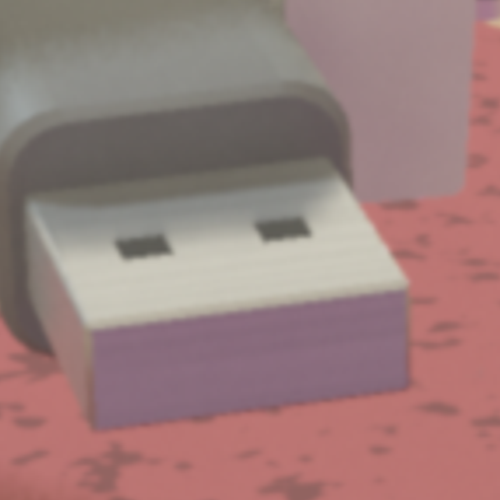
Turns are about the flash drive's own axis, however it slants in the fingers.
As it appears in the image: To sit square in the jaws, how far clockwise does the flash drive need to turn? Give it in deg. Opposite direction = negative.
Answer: 4
